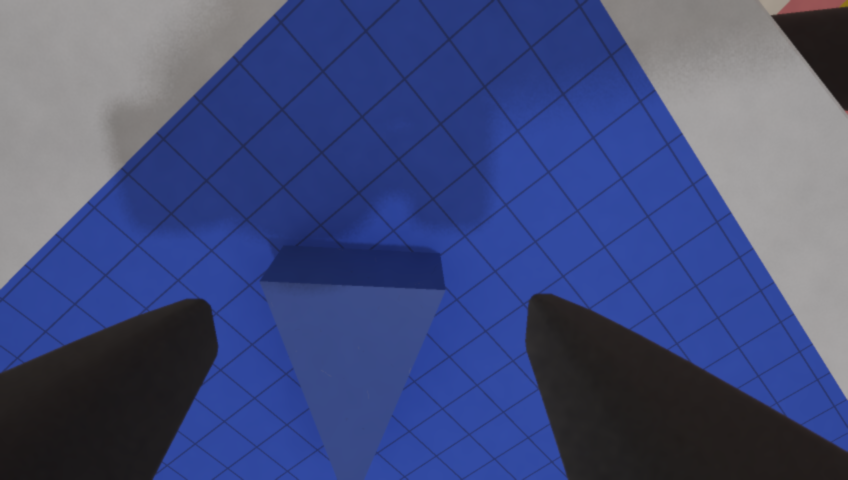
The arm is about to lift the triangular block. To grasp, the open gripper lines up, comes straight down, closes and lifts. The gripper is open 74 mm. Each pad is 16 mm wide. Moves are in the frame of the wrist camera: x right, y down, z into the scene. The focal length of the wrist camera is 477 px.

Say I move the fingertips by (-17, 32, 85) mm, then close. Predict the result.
It's held firmly, and lifts cleanly.
